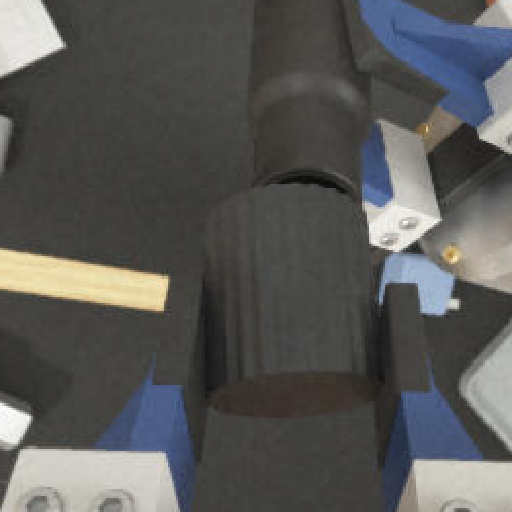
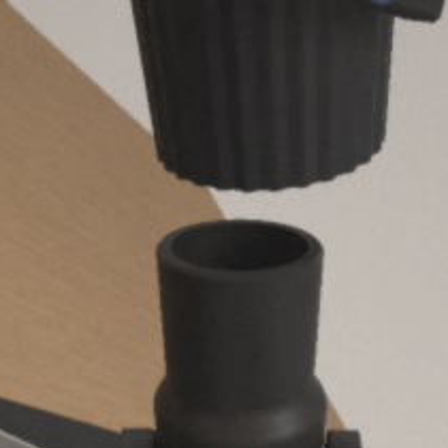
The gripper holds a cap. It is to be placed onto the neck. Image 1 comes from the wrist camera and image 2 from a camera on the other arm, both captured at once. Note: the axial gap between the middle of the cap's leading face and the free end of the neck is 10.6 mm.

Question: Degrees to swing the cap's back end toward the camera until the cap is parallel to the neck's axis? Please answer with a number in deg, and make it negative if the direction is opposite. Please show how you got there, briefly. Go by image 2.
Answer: Leading end at (269, 139)
10 mm back along its center line: (265, 45)
If it were straight, that would be at (271, 42)
The difference has a component of 1.7 px toward the camera
At about 1.06 px/mm, that's 1.7 / 1.06 = 1.6 mm
Its back end leans asin(1.6 / 10) = 9° that way, so its leading end points away from the camera
Answer: -9
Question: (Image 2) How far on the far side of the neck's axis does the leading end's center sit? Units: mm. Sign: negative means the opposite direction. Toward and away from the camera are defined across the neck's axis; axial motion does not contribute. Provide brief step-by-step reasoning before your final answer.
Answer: Image 2: leading end at (269, 139), neck at (239, 244)
Image 1: leading end at (285, 230), neck at (306, 209)
Let g be the gap along the axis, d the offset away from image 2's camera, and s the offset to the right in image 2
s ≈ 3.6 mm
In image 2 it looks 12.2 mm out along the axis: 0.95 g + 0.32 d - 0.01 s = 12.2
In image 1 it looks -3.6 mm across the axis (right is positive): -0.82 d + 0.57 s = -3.6
Solving: g = 10.6 mm, d = 6.9 mm
Answer: 6.9
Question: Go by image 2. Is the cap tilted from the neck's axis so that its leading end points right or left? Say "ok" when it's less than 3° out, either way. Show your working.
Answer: Leading end at (269, 139)
10 mm back along its center line: (265, 45)
If it were straight, that would be at (271, 42)
The difference has a component of 6.8 px left
At about 8.74 px/mm, that's 6.8 / 8.74 = 0.8 mm
Its back end leans asin(0.8 / 10) = 5° that way, so its leading end points right
Answer: right
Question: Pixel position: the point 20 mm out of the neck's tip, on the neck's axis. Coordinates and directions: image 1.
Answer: (304, 298)
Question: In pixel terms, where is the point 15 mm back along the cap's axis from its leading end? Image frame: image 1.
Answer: (290, 310)
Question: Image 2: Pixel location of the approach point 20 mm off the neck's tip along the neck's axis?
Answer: (239, 56)
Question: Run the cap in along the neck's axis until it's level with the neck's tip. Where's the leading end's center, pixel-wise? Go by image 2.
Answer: (267, 227)
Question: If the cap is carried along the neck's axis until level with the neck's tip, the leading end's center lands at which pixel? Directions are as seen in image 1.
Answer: (287, 183)
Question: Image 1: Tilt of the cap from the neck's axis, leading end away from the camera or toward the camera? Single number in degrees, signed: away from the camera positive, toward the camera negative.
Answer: -9
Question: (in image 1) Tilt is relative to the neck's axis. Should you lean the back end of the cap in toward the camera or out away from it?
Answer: toward
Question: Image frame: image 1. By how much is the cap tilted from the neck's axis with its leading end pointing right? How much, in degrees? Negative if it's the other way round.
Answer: -5
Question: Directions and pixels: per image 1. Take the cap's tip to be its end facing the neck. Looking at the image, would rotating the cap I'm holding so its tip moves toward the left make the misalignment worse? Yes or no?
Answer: Yes
